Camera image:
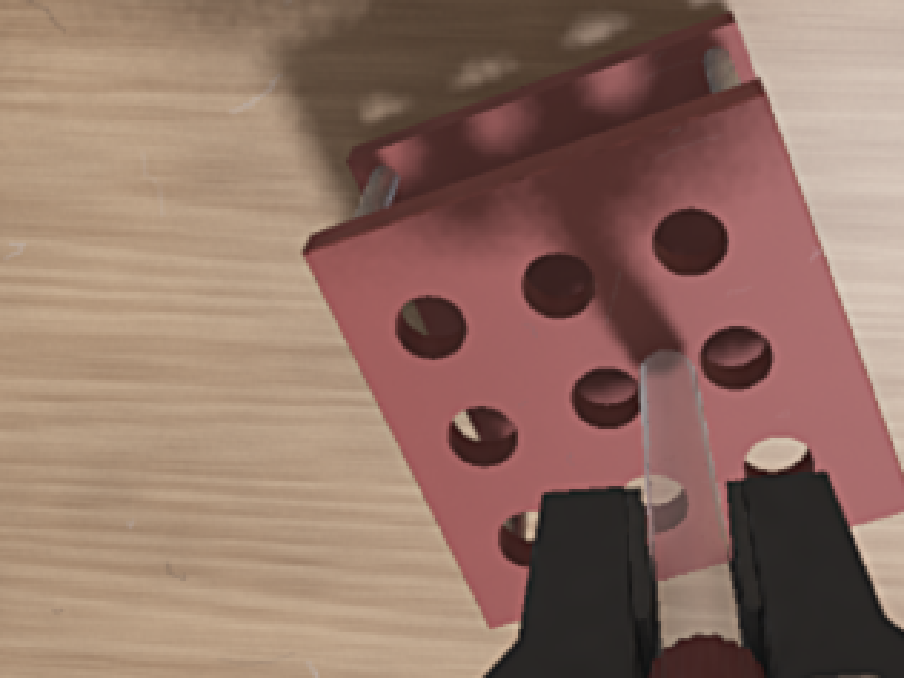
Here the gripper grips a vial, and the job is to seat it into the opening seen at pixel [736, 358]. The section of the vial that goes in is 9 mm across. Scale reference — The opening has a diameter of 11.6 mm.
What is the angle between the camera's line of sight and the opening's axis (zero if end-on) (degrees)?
34

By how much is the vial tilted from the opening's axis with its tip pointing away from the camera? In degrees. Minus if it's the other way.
11

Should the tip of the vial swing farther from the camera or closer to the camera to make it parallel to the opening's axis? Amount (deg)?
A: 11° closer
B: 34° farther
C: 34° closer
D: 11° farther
A

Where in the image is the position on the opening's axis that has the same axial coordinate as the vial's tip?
[738, 370]

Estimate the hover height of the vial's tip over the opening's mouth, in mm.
3.3

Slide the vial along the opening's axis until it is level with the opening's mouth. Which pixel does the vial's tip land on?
[666, 363]
